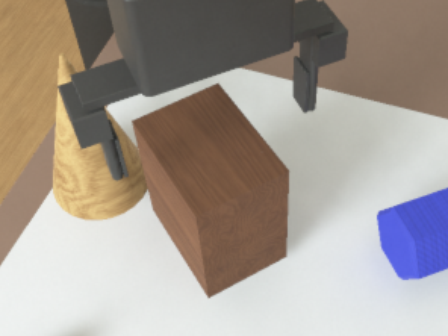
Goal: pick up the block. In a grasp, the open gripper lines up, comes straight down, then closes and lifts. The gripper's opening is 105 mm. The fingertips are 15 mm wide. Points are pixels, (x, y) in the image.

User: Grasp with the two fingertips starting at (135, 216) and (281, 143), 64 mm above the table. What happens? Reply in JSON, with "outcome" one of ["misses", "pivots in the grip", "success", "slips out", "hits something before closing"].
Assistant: {"outcome": "success"}
